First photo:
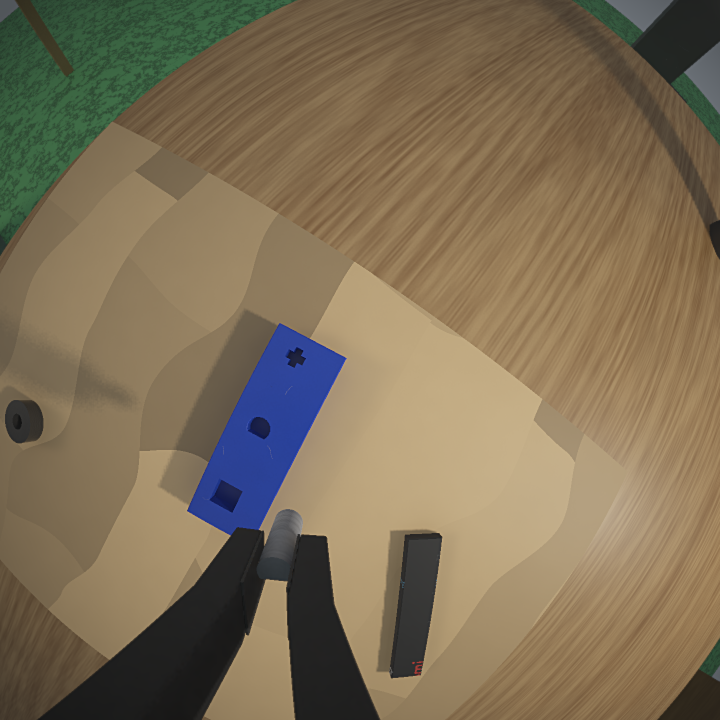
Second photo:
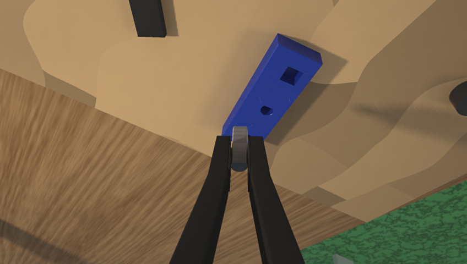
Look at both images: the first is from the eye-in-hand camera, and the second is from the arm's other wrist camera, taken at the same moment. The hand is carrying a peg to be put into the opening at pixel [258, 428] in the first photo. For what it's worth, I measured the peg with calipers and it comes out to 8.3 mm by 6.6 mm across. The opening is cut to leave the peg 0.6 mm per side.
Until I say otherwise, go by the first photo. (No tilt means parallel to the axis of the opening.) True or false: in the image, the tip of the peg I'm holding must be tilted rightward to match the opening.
False

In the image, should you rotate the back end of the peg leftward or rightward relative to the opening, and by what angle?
Rightward, 3°

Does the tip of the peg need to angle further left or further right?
Further left

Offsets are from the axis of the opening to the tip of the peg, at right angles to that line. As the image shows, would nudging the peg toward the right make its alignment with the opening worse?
Yes

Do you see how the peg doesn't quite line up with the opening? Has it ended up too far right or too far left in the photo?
It's ended up too far right.

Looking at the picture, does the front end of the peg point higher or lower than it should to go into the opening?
higher

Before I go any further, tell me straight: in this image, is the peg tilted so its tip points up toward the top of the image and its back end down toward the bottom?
Yes

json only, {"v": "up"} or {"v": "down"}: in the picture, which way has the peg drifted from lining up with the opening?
{"v": "down"}

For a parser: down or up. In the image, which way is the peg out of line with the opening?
down

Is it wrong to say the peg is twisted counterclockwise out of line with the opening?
No

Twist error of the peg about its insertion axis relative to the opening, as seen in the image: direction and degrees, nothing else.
counterclockwise 24°
